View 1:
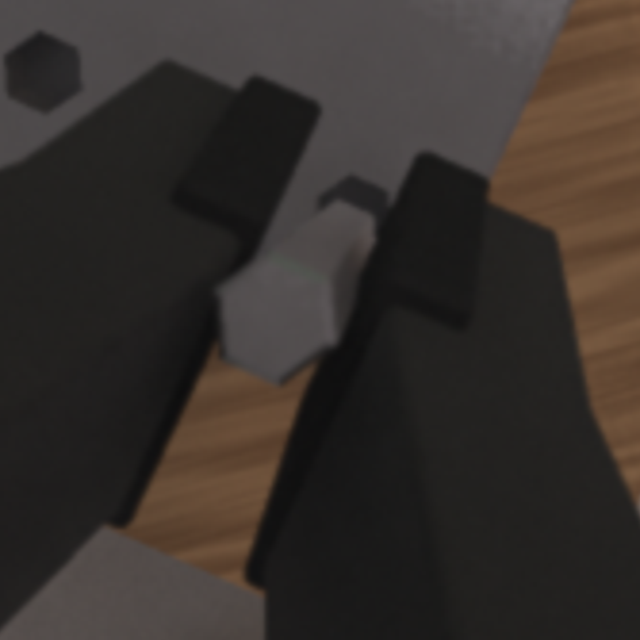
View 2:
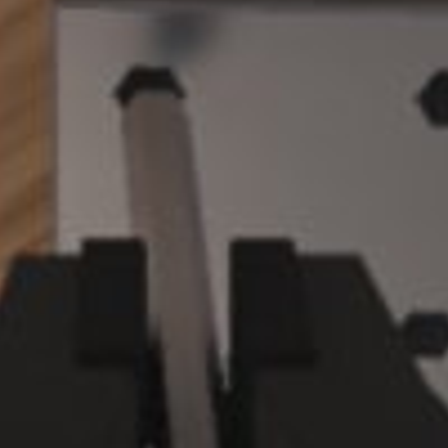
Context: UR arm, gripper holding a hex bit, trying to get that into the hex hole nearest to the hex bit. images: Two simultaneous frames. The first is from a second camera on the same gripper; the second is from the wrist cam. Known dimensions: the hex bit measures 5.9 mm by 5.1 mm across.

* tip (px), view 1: (341, 237)
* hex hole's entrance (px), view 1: (353, 215)
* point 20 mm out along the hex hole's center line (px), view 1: (344, 264)
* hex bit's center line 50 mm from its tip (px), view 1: (288, 302)
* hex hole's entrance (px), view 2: (149, 94)
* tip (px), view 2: (154, 113)
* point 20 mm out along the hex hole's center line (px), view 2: (150, 217)
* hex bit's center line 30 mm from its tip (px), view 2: (180, 350)
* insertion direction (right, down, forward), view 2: [0.00, -0.50, 0.87]
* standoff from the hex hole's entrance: 5.2 mm
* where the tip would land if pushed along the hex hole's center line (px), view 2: (153, 83)
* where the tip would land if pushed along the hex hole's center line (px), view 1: (343, 226)
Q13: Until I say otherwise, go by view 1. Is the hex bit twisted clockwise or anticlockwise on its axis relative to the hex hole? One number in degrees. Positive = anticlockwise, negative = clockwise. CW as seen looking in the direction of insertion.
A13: 1
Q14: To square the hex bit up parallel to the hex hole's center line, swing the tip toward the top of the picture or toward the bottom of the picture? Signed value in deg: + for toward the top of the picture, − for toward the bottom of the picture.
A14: 7
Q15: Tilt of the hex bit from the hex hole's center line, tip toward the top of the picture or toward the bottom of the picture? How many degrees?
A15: down, 7°
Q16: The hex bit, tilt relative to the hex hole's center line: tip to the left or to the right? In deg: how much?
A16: right, 1°
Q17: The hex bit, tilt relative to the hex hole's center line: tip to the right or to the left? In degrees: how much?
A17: right, 1°
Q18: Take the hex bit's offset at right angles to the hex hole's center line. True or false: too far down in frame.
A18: True
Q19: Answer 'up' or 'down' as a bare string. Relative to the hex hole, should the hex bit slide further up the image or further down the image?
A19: up
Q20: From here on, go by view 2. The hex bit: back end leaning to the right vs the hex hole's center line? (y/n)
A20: yes
